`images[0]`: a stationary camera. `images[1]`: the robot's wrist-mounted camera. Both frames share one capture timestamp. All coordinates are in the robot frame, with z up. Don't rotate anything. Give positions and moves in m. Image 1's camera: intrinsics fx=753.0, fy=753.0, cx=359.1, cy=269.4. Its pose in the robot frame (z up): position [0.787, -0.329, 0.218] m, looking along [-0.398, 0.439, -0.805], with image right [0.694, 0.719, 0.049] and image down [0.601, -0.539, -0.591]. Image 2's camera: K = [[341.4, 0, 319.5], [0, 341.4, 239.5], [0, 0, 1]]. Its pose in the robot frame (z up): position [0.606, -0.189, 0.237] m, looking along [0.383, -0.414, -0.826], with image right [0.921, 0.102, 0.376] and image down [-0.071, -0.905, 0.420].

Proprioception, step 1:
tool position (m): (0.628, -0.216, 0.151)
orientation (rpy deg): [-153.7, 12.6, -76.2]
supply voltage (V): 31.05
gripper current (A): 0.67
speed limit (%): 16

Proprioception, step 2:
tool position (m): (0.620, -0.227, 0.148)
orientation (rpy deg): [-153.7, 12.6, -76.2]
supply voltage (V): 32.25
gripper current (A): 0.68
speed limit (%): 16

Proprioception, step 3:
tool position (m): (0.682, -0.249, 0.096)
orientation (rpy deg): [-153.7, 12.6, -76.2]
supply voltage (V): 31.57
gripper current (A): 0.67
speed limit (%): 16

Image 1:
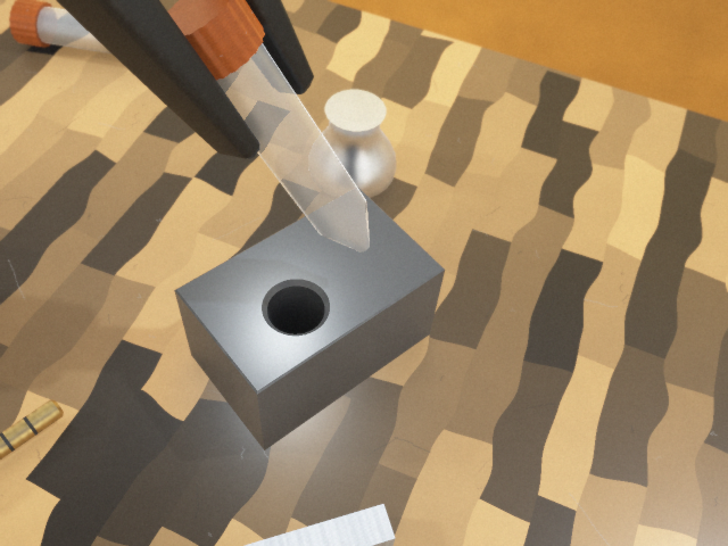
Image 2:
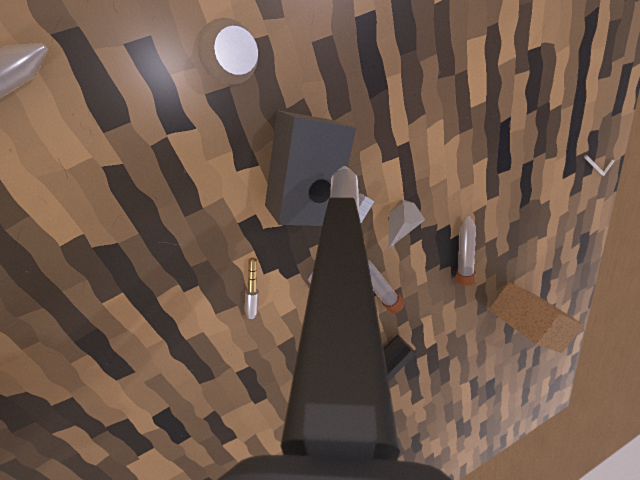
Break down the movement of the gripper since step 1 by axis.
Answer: (0.054, -0.033, -0.055)
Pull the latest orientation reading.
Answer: [-153.7, 12.6, -76.2]
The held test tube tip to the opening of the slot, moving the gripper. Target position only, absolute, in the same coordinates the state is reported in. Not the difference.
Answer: (0.676, -0.269, 0.080)
